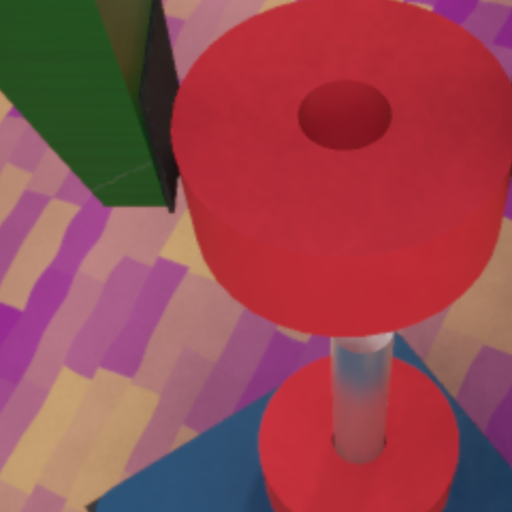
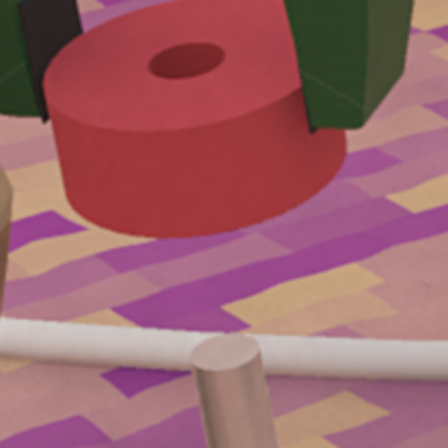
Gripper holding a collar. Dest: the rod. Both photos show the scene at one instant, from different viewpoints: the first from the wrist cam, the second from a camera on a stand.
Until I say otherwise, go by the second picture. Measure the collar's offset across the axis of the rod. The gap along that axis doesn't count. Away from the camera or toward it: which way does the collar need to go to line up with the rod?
away
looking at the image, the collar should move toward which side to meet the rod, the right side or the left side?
the left side
